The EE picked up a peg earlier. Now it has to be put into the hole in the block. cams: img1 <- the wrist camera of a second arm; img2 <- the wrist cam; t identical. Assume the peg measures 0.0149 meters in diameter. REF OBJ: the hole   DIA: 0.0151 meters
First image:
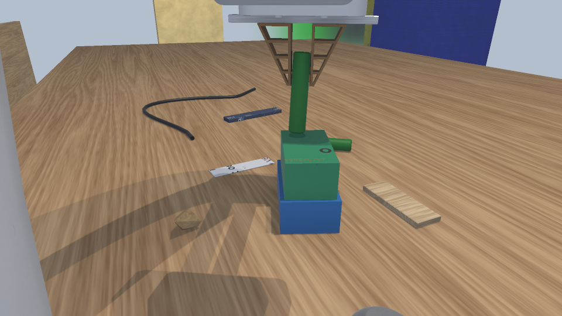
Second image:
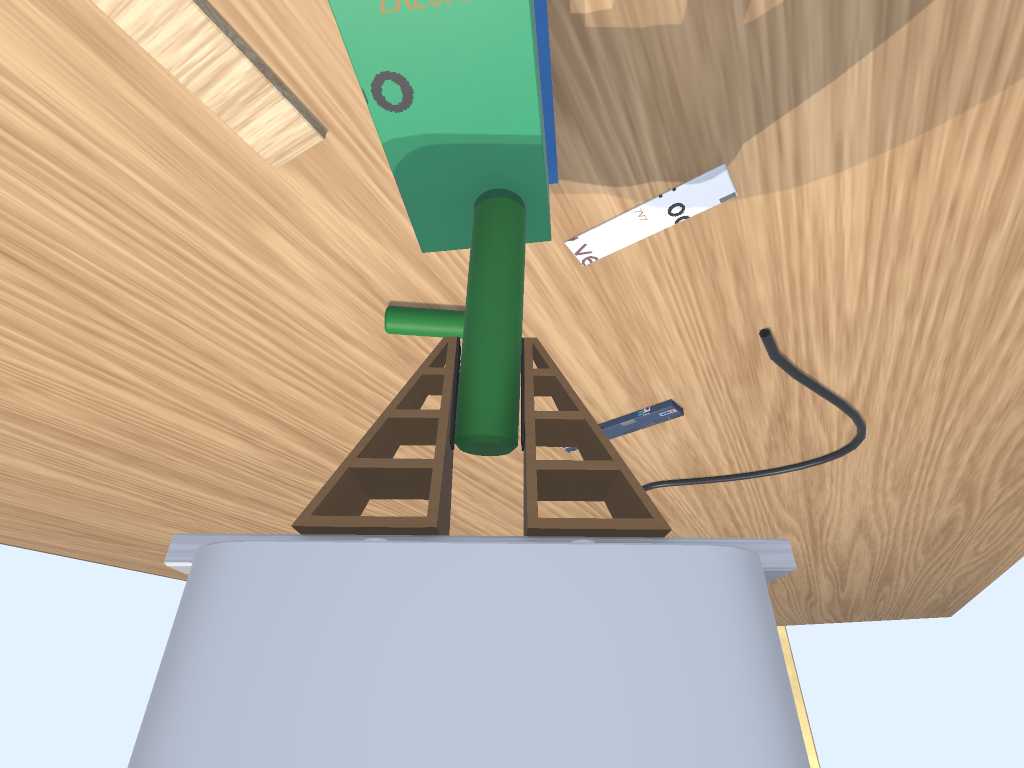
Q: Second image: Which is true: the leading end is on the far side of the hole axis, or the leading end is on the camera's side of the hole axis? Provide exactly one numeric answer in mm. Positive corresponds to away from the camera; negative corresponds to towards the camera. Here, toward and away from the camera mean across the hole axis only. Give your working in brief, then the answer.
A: The second image: leading end at x=500, y=212, hole at x=499, y=210
The first image: leading end at x=296, y=132, hole at x=297, y=135
Let g be the gap along the axis, d the offset away from the second image's camera, and s the offset to the right in the second image
s ≈ 0.2 mm
In the second image it looks 0.4 mm out along the axis: 0.65 g + 0.76 d = 0.4
In the first image it looks 2.3 mm out along the axis: 0.94 g + 0.34 d + 0.03 s = 2.3
Solving: g = 3.3 mm, d = -2.3 mm
Final answer: -2.3
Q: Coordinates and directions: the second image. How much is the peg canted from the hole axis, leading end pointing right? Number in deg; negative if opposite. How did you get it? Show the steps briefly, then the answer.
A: Leading end at x=500, y=212
50 mm back along its center line: x=490, y=376
If it were straight, that would be at x=496, y=360
The difference has a component of 6.2 px left
At about 4.23 px/mm, that's 6.2 / 4.23 = 1.5 mm
Its tail end leans asin(1.5 / 50) = 2° that way, so its leading end points right
Final answer: 2
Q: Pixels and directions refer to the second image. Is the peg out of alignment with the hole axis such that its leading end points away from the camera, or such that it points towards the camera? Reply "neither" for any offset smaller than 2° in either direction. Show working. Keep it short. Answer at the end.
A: If it were straight, the peg would be seen about 40° from end-on
It's seen about 50° from end-on
Its tail end leans 50 - 40 = 10° away from the camera, so its leading end points towards the camera
Final answer: Towards
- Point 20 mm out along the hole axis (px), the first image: x=297, y=113
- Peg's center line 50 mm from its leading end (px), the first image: x=300, y=74
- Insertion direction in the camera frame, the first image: [-0.01, 0.92, 0.40]
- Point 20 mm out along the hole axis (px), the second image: x=498, y=261
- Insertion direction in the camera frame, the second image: [0.00, -0.85, 0.53]
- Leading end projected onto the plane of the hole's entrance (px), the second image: x=500, y=204
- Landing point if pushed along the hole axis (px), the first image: x=296, y=135
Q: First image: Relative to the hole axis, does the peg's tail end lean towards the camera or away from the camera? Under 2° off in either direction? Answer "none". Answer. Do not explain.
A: Away
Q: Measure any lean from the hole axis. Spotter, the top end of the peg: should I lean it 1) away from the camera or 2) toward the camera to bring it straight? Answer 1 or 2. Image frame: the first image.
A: 2
